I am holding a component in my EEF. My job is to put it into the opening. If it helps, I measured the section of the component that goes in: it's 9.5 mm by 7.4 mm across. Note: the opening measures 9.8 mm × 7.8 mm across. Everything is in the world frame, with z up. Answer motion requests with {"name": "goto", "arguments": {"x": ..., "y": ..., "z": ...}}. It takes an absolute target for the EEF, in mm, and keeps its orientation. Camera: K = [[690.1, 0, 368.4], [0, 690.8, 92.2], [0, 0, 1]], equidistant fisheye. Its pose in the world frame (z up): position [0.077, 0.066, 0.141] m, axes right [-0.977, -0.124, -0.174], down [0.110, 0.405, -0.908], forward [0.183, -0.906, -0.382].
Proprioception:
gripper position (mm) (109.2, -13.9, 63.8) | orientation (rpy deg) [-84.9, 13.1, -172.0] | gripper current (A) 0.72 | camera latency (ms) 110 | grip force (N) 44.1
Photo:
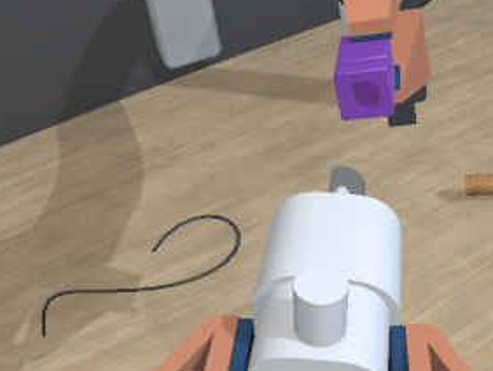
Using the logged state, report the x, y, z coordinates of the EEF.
(109.2, -13.9, 63.8)
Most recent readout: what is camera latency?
110 ms
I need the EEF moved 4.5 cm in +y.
{"name": "goto", "arguments": {"x": 109.2, "y": 31.1, "z": 63.8}}
